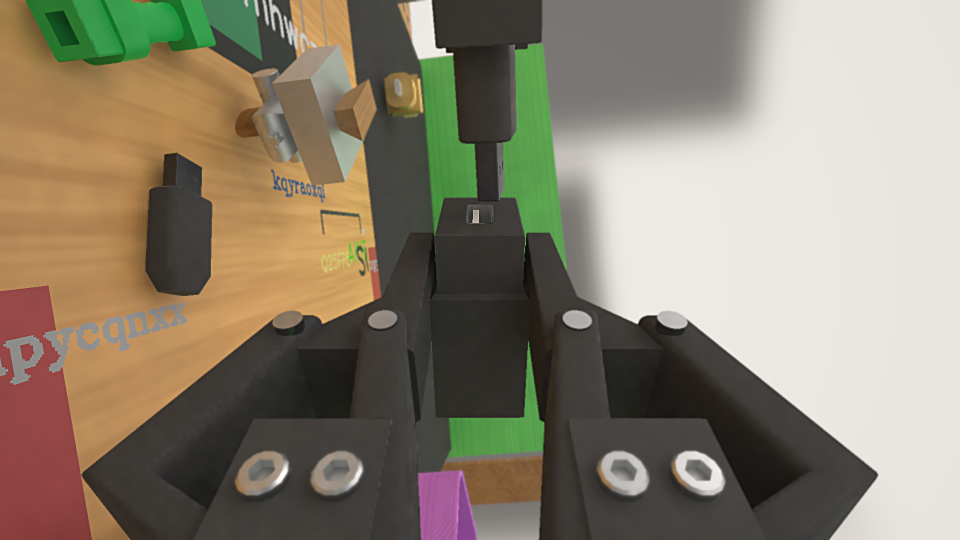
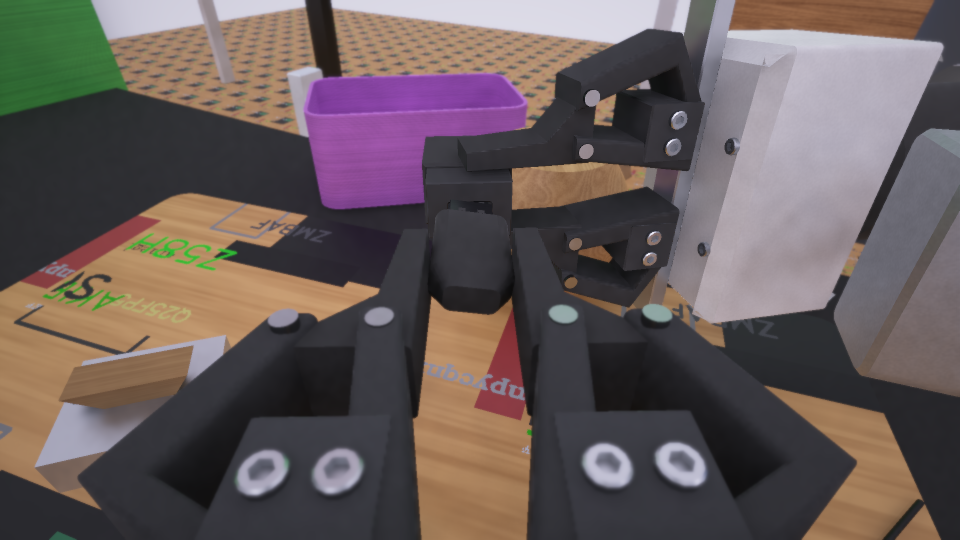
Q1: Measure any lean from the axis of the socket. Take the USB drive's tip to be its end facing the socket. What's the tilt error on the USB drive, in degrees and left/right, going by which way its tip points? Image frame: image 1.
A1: 3° right
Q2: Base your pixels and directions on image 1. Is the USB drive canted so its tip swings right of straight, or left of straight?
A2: Right
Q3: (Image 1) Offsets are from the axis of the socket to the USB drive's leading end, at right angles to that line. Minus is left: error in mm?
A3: 2.5 mm
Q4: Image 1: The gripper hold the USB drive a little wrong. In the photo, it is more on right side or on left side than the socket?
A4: Right side
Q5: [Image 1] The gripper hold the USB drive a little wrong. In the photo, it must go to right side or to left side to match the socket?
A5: Left side
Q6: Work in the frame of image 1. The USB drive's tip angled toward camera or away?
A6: toward
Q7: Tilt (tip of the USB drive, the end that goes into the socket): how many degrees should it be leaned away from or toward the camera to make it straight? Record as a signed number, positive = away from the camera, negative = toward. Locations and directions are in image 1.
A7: 2°
